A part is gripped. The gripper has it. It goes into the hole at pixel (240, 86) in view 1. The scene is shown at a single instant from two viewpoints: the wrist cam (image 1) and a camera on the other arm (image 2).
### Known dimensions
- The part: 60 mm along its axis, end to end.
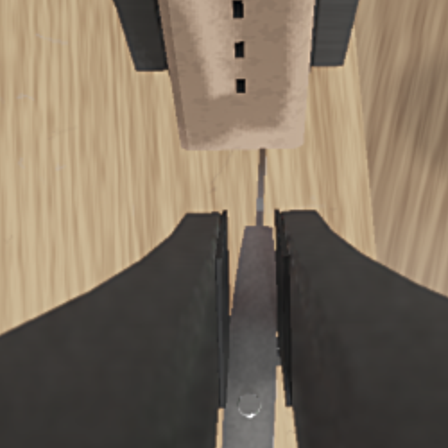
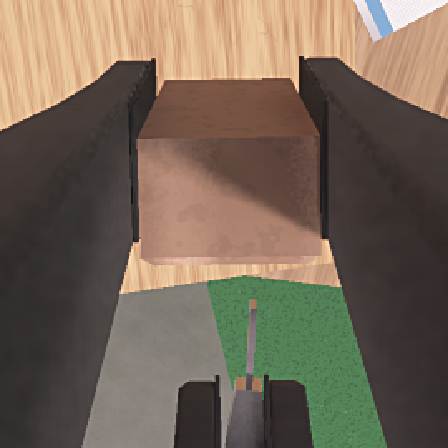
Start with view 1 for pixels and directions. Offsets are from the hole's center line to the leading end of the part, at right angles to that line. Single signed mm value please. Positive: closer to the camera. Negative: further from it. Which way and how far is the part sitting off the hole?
3.4

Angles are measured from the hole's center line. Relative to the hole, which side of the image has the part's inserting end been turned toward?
Right

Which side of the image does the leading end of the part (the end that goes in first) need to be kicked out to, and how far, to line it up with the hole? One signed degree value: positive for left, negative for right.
4°

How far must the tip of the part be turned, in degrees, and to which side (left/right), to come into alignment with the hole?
4 degrees, left

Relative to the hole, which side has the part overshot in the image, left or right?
Right

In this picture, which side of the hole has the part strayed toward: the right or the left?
It has strayed toward the right.
